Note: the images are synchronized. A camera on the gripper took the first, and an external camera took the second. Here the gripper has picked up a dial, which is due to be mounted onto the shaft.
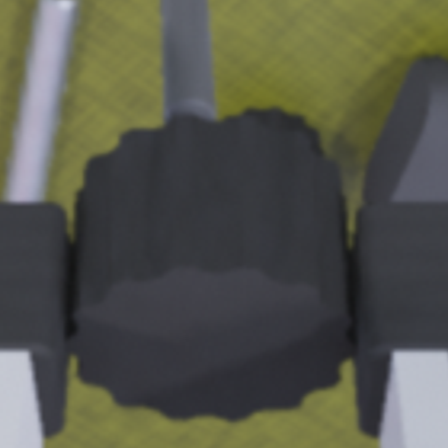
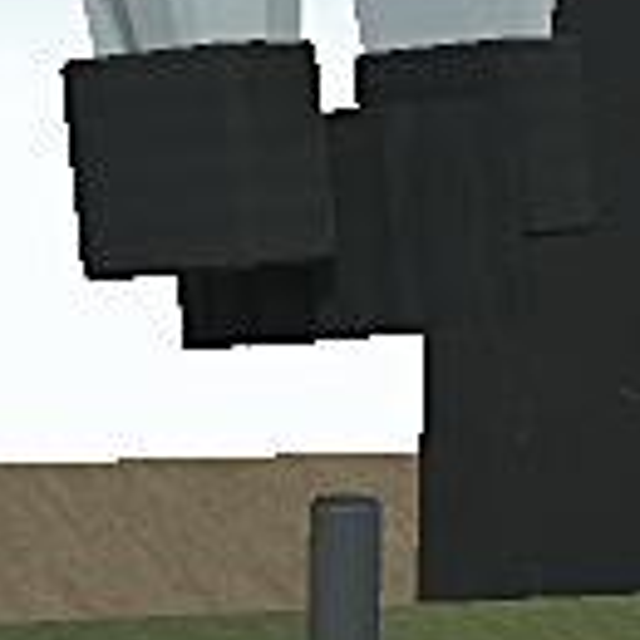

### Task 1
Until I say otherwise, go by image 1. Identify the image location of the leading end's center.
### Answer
(211, 198)

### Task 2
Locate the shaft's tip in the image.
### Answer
(190, 121)

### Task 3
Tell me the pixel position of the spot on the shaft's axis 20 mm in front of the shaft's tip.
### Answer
(197, 275)

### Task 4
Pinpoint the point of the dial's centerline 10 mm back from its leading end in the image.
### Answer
(211, 294)

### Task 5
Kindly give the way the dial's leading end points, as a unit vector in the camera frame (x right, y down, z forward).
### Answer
[0.00, -0.68, 0.74]

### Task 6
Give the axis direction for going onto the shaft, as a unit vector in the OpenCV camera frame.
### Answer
[-0.04, -0.55, 0.83]

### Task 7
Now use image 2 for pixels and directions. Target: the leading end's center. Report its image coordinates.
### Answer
(358, 333)

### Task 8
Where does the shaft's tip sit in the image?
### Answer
(345, 500)

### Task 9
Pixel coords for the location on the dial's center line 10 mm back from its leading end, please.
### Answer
(344, 189)

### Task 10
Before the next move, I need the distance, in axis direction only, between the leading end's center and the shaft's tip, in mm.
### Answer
12.5

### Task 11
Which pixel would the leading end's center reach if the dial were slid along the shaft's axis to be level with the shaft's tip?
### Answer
(355, 506)

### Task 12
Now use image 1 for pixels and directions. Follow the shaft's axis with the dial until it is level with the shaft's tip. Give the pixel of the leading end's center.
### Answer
(205, 107)

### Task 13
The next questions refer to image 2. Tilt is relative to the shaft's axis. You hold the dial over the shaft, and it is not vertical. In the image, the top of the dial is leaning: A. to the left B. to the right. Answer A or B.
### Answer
A

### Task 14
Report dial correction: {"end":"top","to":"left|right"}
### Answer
{"end":"top","to":"right"}

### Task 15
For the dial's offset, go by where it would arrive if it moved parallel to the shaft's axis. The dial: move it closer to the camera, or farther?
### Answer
Farther

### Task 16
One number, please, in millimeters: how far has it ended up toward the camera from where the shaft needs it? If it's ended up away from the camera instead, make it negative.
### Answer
+2.2 mm

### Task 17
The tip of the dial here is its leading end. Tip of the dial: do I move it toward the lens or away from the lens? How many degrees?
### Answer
Away from the lens, 7°

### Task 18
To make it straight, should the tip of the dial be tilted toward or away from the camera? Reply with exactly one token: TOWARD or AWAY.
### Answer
AWAY

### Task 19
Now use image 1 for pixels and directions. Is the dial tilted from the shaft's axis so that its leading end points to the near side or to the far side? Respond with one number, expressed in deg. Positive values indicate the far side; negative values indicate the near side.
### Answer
-9

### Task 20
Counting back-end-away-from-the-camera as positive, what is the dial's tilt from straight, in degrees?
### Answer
9 degrees
